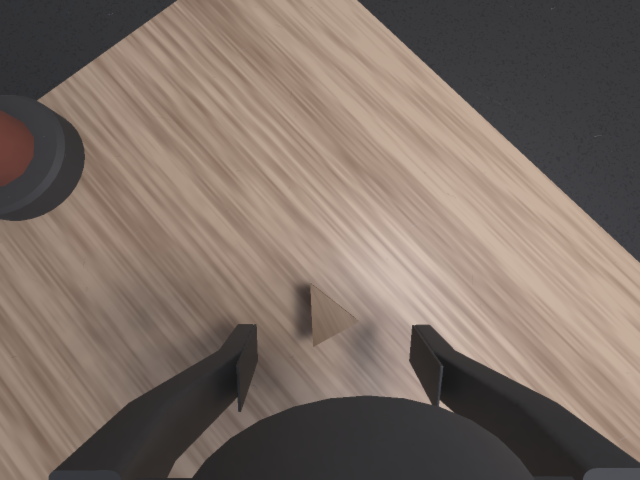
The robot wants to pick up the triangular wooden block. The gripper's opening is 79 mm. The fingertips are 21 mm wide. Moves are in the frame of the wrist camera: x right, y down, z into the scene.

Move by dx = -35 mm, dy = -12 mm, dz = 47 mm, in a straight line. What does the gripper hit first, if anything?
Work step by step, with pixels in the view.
Path of the gripper's tip: (334, 342) to (280, 299)
Height above the table: 54 mm to 9 mm
After 42 mm, a finger hits the triangular wooden block at (358, 321).
Answer: The triangular wooden block

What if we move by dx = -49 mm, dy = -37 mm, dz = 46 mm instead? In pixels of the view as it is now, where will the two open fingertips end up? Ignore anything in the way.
(200, 262) and (316, 263)
